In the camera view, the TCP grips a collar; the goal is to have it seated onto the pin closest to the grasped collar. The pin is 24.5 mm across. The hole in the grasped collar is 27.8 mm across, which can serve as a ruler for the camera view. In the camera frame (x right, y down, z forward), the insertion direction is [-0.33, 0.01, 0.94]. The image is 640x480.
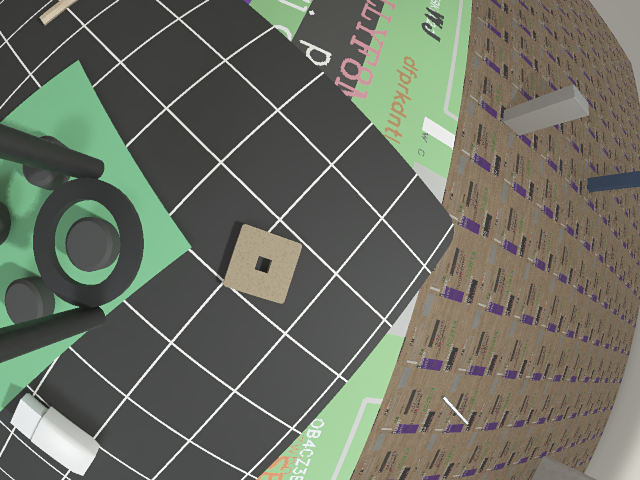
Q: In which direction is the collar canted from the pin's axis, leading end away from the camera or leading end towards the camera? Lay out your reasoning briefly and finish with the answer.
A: If it were straight, the collar would be seen about 21° from end-on
It's seen about 26° from end-on
Its rear end leans 26 - 21 = 5° away from the camera, so its leading end points towards the camera
Answer: Towards
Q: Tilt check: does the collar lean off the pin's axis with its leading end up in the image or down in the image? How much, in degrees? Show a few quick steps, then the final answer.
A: Leading end at (88, 242)
10 mm back along its center line: (75, 243)
If it were straight, that would be at (76, 242)
The difference has a component of 0.9 px down in the image
At about 3.35 px/mm, that's 0.9 / 3.35 = 0.3 mm
Its rear end leans asin(0.3 / 10) = 2° that way, so its leading end points up in the image
Answer: Up, 2 degrees
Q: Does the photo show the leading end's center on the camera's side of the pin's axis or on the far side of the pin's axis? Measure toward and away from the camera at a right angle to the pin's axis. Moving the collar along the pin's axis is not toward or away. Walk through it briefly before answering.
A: Leading end at (88, 242), pin at (86, 244)
Gap along the axis ≈ 36.7 mm
Pushed straight on, it lands at (117, 242)
Its miss has a component of 30.5 px towards the camera
Scale that way ≈ 2.01 px/mm
Offset = 30.5 / 2.01 = 15.2 mm
Answer: Camera's side
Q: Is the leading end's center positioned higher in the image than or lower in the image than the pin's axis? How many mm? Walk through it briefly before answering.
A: Leading end at (88, 242), pin at (86, 244)
Gap along the axis ≈ 36.7 mm
Pushed straight on, it lands at (117, 242)
Its miss has a component of 1.5 px up in the image
Scale that way ≈ 2.3 px/mm
Offset = 1.5 / 2.3 = 0.7 mm
Answer: Higher, 0.7 mm
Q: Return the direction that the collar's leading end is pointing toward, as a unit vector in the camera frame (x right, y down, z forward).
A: [-0.26, -0.02, 0.96]
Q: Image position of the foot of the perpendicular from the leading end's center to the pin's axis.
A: (50, 244)
